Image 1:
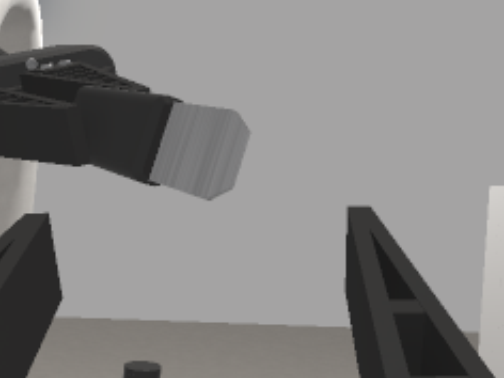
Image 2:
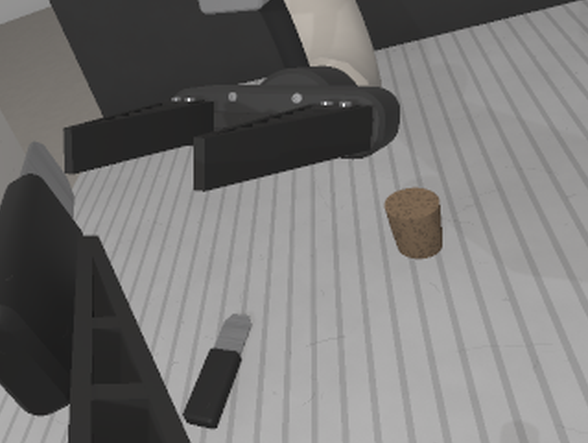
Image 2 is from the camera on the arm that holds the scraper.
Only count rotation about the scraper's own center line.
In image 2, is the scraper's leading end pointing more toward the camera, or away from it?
Away
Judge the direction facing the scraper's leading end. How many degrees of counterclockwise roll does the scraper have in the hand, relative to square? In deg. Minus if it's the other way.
-32
